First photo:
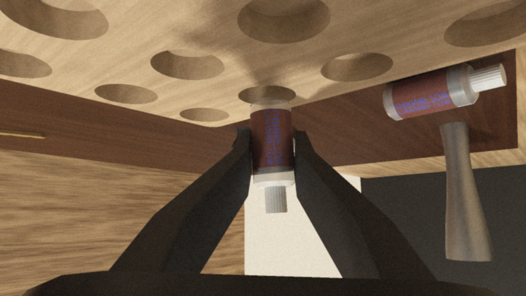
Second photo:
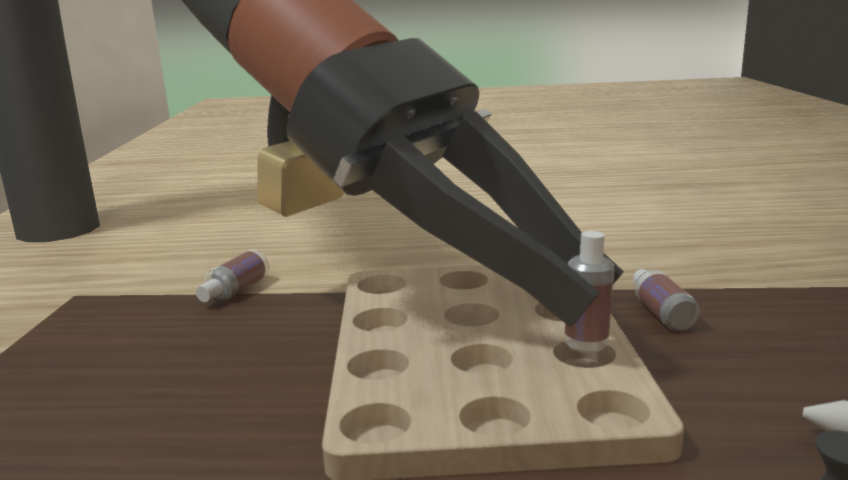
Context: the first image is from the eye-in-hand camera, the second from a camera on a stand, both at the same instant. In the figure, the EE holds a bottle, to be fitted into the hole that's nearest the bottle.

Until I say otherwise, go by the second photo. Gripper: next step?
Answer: Tilt the bottle's tail end 2° to the near side, pivoting on its leading end. Then slide it straight in.
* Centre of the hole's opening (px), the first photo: [267, 96]
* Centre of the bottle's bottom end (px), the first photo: [269, 102]
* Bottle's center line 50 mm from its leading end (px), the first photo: [276, 205]
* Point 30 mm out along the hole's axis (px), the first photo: [268, 156]
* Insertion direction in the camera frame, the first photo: [-0.01, -0.98, 0.20]
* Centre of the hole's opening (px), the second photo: [584, 352]
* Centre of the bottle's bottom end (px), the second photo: [585, 345]
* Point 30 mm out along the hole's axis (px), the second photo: [586, 293]
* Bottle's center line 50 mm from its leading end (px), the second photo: [592, 241]
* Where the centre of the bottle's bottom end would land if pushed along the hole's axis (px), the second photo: [585, 351]
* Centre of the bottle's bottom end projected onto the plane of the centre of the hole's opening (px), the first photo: [269, 95]
